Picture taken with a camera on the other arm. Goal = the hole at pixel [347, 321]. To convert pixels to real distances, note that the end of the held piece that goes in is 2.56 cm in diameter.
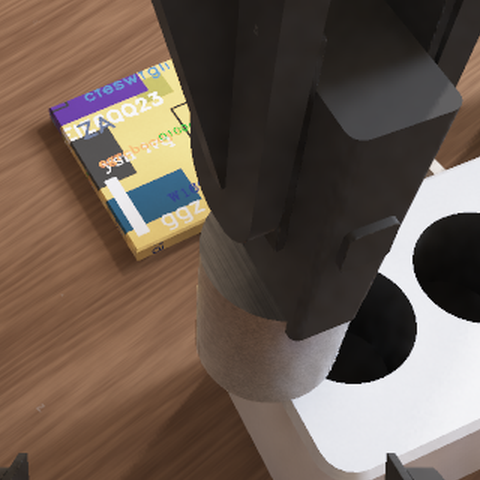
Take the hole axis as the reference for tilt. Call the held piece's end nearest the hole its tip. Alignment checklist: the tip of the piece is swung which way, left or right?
left
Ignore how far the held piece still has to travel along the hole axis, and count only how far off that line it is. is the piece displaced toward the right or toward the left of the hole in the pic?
toward the left
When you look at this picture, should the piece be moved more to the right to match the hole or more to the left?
right
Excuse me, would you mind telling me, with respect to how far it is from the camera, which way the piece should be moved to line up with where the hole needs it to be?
Farther from the camera
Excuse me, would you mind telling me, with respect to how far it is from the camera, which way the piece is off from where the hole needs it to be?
Too near the camera
